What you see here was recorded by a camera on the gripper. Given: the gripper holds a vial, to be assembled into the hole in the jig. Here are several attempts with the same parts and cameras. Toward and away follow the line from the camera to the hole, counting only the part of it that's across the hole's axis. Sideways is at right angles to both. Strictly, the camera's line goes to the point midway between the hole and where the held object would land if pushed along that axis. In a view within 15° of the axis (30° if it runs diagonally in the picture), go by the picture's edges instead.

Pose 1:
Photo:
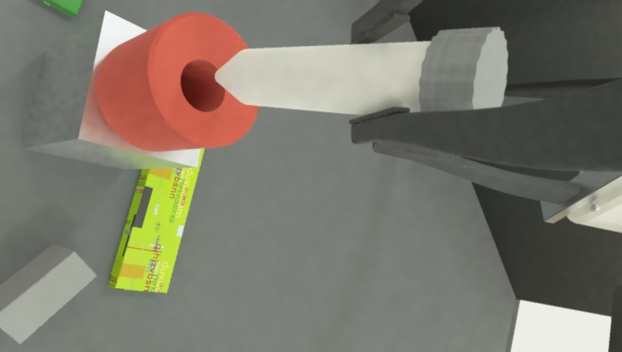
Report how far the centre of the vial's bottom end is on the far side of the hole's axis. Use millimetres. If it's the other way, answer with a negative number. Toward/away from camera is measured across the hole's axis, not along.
+6.0

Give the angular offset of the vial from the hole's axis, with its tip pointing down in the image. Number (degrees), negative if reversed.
-10

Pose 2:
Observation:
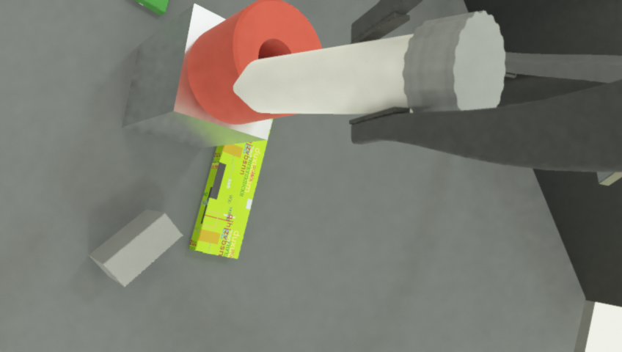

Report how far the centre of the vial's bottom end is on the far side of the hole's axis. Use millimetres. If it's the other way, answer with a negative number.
-32.0

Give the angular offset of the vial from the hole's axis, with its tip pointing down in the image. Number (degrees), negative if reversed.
-7

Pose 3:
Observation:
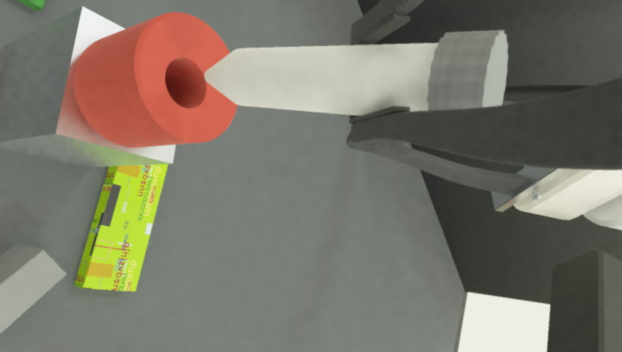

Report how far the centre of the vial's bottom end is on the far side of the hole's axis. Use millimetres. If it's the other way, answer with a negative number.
-1.9

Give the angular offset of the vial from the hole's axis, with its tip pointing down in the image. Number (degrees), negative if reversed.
-9

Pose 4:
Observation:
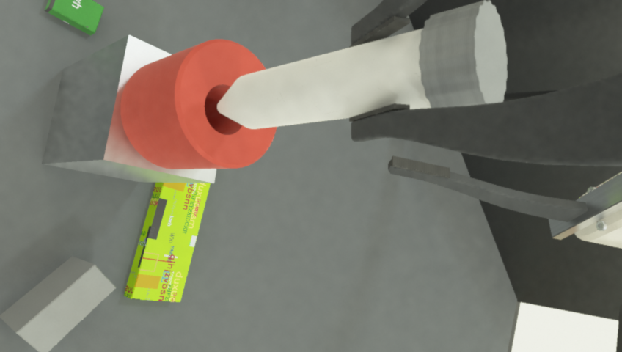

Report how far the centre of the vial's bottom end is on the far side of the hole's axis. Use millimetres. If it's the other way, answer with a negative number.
-3.8

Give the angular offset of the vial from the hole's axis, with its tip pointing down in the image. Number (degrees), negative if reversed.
0

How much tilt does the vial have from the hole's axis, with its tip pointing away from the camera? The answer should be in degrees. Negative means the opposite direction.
0

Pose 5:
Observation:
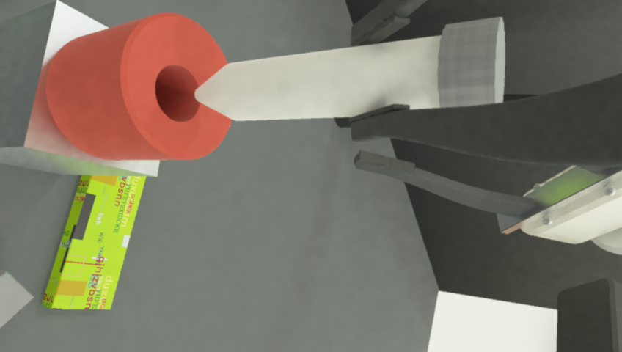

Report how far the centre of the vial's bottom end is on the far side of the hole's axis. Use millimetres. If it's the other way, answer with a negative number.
+8.1

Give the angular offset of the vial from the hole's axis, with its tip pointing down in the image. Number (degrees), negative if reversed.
-2

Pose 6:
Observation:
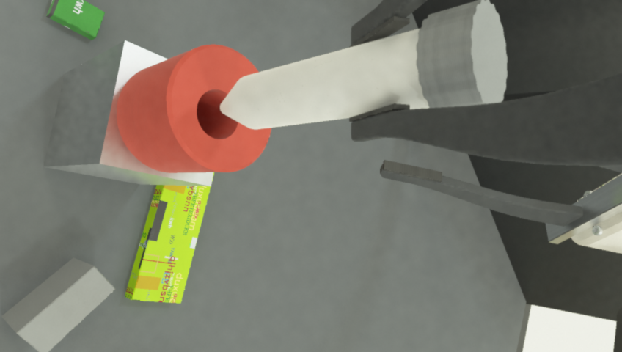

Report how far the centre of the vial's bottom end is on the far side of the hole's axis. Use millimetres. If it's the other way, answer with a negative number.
-0.3

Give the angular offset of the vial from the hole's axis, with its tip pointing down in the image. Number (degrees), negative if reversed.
0

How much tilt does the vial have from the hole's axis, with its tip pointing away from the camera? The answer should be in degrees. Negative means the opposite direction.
0

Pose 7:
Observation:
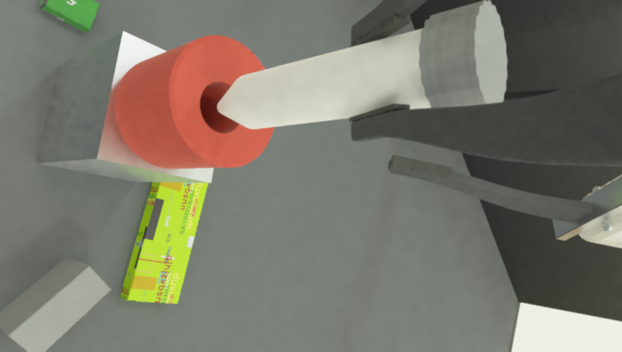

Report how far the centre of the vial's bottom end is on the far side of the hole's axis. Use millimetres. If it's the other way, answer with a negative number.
0.0

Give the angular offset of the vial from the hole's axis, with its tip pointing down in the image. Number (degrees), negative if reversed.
0

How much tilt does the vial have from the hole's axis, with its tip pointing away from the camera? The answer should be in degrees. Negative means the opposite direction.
0
